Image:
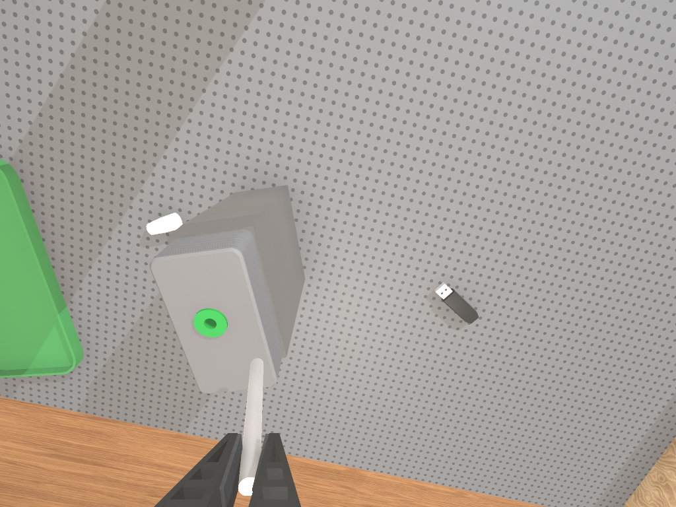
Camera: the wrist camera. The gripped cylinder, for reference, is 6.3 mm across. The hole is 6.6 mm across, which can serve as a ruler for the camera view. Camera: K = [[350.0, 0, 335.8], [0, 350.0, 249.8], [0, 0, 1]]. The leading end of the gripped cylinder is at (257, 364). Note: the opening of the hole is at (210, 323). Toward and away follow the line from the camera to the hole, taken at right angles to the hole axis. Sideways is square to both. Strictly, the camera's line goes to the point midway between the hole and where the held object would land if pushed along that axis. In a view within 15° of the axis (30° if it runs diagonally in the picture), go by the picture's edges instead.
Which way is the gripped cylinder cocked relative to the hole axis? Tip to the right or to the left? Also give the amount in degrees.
left, 4 degrees
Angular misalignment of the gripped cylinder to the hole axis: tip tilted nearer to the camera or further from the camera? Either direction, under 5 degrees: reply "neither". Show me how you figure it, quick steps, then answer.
Tip at (257, 364)
50 mm back along its center line: (252, 432)
If it were straight, that would be at (228, 460)
The difference has a component of 28.1 px nearer to the camera
At about 1.92 px/mm, that's 28.1 / 1.92 = 14.6 mm
Its rear end leans asin(14.6 / 50) = 17° that way, so its tip points further from the camera
So: further
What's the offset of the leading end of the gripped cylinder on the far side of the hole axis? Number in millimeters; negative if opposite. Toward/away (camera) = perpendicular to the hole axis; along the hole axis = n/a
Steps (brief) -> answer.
Tip at (257, 364), hole at (210, 323)
Gap along the axis ≈ 15.7 mm
Pushed straight in, it lands at (263, 343)
Its miss has a component of 1.0 px further from the camera
Scale that way ≈ 1.52 px/mm
Offset = 1.0 / 1.52 = 0.7 mm
So: 0.7
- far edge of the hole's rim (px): (208, 328)
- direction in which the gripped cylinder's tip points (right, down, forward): [-0.19, -0.18, 0.97]
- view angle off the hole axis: 40 degrees
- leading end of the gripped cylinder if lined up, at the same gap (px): (199, 343)
